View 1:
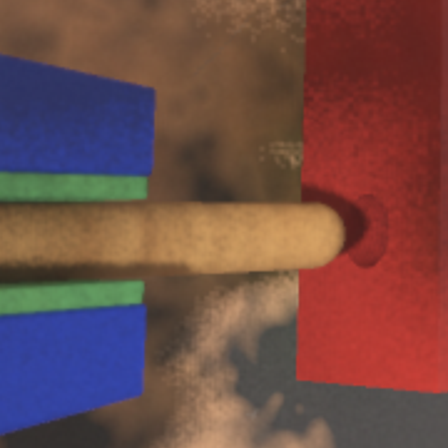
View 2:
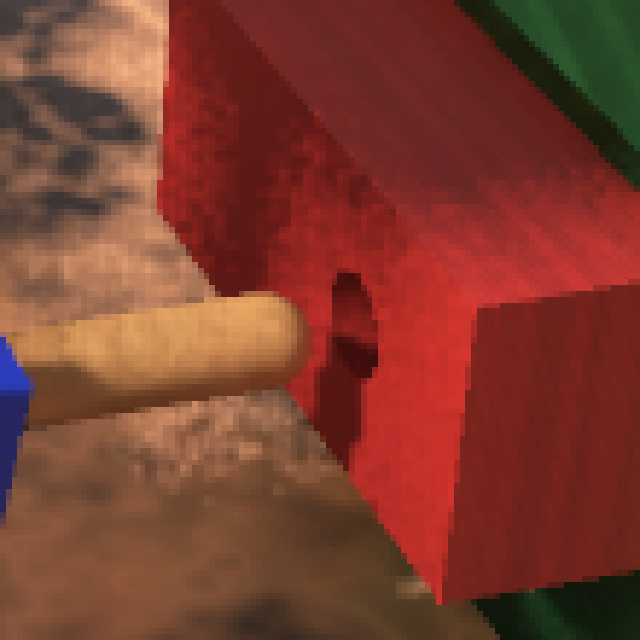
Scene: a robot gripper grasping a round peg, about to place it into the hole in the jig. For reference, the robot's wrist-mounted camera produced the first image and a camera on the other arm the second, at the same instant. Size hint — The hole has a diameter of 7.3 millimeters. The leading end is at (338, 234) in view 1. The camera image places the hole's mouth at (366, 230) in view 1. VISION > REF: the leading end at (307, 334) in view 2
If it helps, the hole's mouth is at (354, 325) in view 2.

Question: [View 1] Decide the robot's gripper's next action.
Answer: It's lined up and straight, so push it straight in.
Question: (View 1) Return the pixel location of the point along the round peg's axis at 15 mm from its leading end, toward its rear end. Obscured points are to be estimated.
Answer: (188, 238)
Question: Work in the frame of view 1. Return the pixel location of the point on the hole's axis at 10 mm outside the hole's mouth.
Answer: (275, 232)
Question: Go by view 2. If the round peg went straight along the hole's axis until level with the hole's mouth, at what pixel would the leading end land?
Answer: (356, 326)
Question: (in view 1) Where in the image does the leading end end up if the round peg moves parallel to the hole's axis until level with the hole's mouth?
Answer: (367, 234)
